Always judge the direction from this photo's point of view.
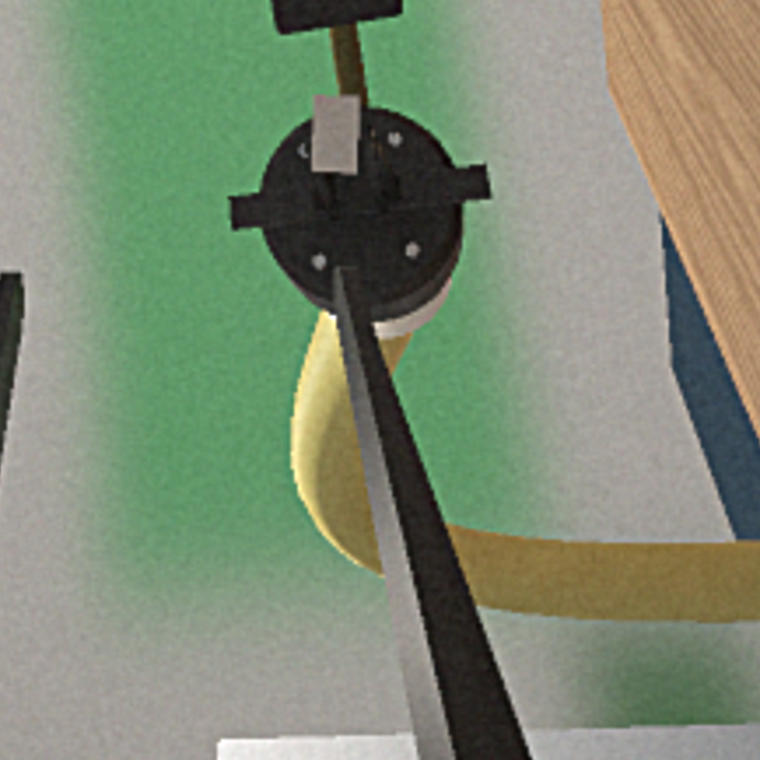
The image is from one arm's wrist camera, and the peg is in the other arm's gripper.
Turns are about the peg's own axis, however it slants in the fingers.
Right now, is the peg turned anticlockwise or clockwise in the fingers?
clockwise
